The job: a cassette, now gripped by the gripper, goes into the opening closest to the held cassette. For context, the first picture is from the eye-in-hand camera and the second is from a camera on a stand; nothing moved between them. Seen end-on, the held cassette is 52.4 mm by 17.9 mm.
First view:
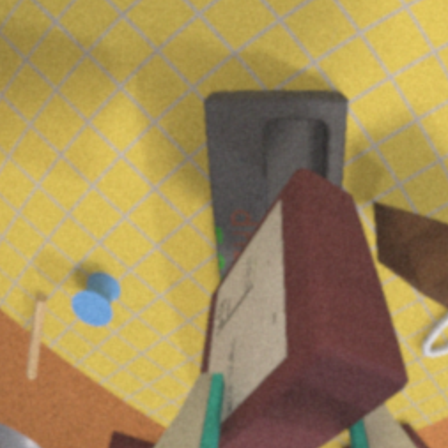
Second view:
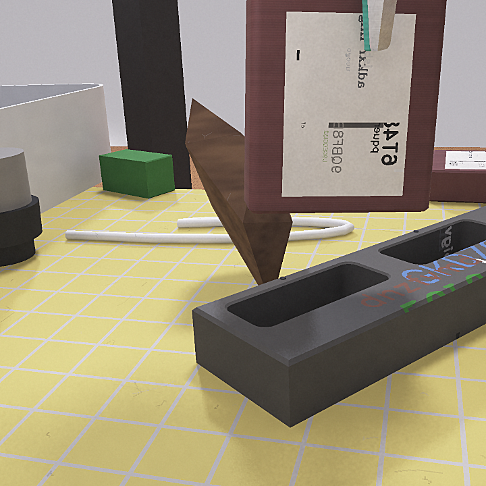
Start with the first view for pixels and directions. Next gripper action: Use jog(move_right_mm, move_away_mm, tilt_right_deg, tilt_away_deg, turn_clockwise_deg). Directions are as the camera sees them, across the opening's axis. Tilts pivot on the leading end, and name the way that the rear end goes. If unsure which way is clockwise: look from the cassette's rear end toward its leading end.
jog(6.3, -3.9, -1, -5, -32)
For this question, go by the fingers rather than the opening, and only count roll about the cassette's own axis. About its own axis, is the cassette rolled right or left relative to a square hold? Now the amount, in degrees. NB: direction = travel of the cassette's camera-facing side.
32 degrees right
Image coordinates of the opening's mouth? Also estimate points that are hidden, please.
(295, 198)
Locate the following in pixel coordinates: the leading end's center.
(275, 250)
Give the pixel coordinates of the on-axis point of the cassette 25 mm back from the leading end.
(276, 313)
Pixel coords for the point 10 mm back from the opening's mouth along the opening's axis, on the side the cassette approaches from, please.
(296, 211)
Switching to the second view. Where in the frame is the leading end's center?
(334, 206)
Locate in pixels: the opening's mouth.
(311, 290)
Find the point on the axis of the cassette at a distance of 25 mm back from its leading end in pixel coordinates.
(338, 121)
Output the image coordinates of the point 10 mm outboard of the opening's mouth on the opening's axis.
(310, 260)
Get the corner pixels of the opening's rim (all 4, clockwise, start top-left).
(221, 306), (348, 260), (393, 276), (263, 328)
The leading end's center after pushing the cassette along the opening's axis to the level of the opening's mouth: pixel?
(334, 292)
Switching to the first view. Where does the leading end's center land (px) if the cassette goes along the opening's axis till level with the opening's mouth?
(276, 209)
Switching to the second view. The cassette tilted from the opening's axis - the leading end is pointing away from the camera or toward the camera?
toward
